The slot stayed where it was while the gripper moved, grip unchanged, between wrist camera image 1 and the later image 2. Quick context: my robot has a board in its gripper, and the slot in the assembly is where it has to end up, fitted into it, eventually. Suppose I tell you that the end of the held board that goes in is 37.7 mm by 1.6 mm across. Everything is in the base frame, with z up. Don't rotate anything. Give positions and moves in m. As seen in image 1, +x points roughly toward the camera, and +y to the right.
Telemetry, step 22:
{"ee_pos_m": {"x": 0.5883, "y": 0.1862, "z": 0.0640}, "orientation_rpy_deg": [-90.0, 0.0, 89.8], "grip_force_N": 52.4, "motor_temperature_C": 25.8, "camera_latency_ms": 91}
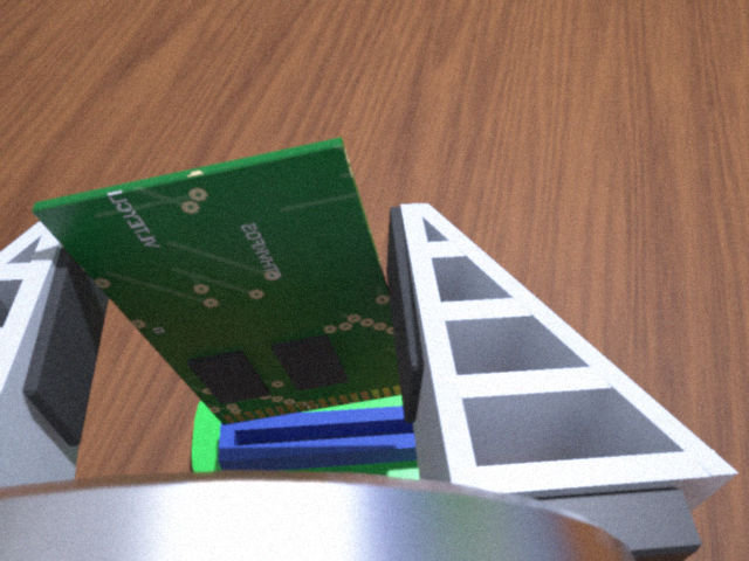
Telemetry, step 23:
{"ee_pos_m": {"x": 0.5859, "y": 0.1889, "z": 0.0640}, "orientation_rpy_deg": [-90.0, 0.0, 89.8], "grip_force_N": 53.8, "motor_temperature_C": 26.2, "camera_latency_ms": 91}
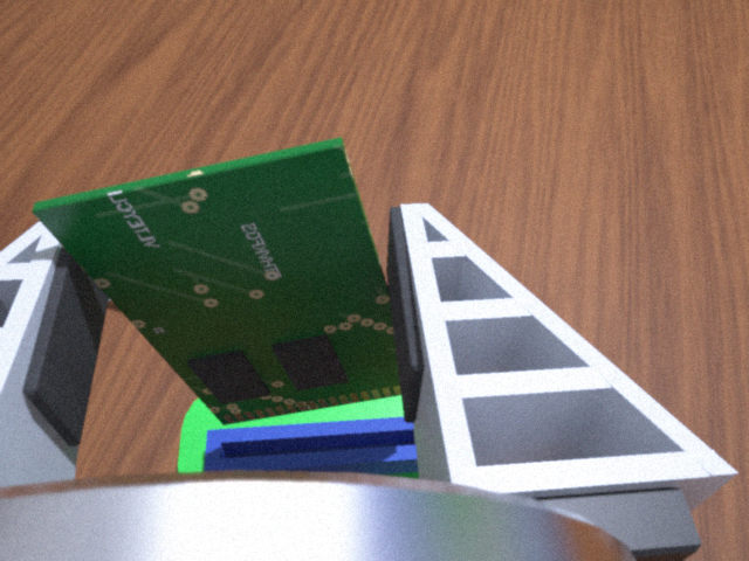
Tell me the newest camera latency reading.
91 ms
